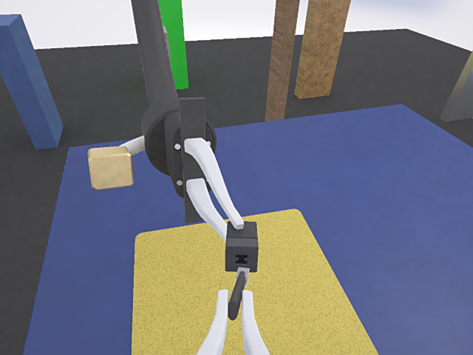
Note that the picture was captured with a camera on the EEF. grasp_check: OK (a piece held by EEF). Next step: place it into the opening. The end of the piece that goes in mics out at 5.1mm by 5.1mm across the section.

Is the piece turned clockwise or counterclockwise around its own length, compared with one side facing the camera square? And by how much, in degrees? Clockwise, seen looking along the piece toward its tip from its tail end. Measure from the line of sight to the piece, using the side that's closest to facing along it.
Unclear from this view: somewhere between 1 degree clockwise and 28 degrees counterclockwise. I'd look again from closer, or from another side.
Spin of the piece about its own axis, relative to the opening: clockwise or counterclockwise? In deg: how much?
Can't tell exactly from this view: somewhere between 8 degrees clockwise and 21 degrees counterclockwise. A closer look or another angle would help.
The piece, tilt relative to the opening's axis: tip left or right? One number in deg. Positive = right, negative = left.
8
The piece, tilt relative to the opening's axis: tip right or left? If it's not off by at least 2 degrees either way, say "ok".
right
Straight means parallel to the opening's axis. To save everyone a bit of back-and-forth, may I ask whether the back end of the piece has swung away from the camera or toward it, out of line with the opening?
Toward
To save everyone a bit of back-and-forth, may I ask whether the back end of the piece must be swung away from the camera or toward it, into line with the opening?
Away
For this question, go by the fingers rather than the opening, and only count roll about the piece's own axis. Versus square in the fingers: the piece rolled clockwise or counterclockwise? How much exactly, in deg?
Unclear from this view: probably between 5 degrees clockwise and 24 degrees counterclockwise. I'd look again from closer, or from another side.
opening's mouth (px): [241, 259]
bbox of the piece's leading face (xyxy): [238, 267, 249, 278]
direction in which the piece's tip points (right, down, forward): [0.15, -0.13, 0.98]
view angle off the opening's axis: 39 degrees
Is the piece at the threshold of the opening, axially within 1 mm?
no
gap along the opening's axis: 8.5 mm
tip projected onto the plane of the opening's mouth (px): [243, 260]
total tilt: 18 degrees
